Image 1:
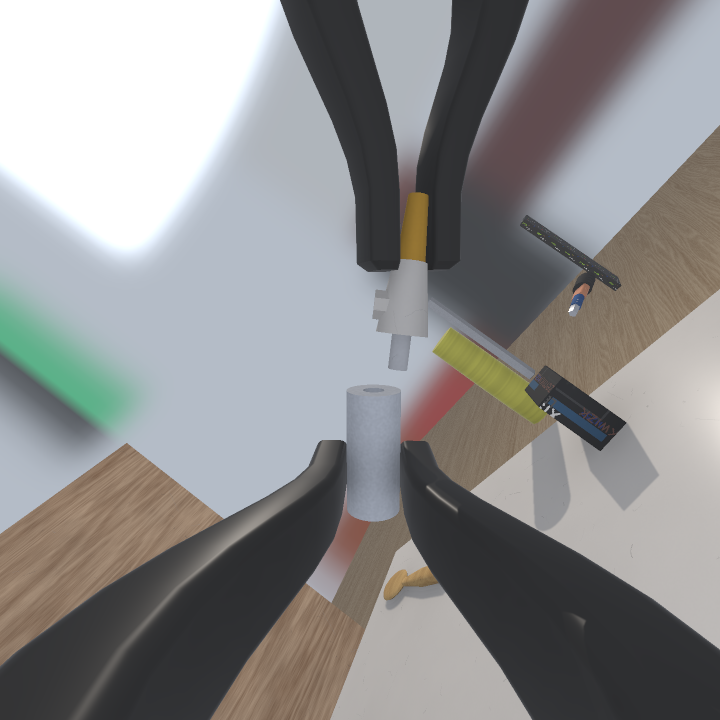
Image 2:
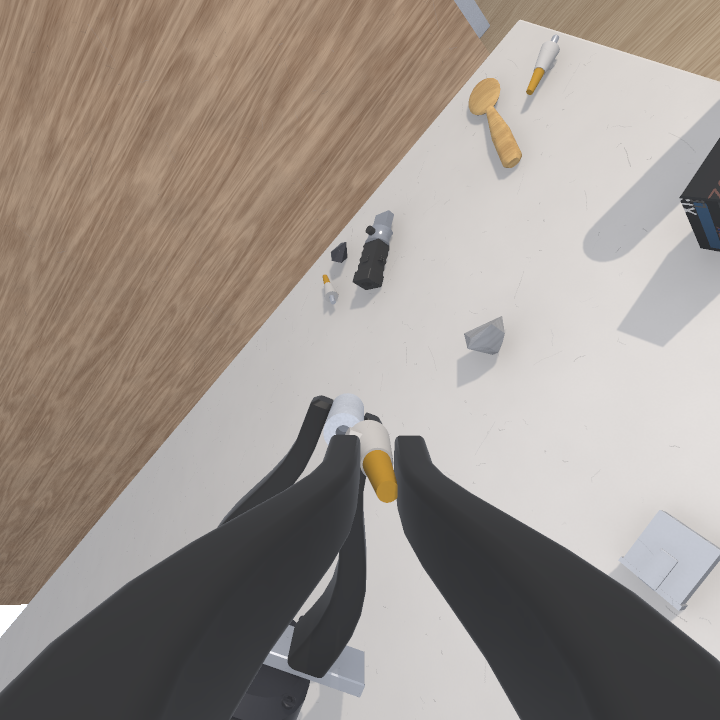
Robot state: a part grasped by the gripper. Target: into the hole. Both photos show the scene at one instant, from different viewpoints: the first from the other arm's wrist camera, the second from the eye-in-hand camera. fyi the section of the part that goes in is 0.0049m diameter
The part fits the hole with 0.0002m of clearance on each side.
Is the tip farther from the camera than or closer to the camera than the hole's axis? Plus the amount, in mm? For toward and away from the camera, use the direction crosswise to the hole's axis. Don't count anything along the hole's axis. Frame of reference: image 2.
2.2 mm closer
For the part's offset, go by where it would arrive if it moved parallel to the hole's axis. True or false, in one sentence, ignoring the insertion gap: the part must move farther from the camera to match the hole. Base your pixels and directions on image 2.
True, it must move farther from the camera.
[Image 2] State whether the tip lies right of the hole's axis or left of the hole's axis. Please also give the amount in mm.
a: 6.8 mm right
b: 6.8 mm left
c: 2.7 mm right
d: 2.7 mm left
a
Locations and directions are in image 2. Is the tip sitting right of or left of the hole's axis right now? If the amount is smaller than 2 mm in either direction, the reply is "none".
right
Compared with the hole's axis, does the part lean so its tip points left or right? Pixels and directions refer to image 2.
left
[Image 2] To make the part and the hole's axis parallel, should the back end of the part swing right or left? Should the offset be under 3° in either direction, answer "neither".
left
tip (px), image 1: [397, 369]
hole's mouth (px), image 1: [373, 390]
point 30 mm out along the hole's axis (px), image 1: [374, 265]
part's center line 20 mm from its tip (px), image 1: [407, 290]
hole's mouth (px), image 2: [343, 432]
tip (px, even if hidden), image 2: [364, 432]
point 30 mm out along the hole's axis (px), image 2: [337, 468]
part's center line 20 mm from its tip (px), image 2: [373, 454]
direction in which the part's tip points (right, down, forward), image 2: [-0.12, -0.11, 0.99]
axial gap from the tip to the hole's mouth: 4.5 mm
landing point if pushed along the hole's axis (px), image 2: [364, 428]
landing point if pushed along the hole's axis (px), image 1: [397, 386]
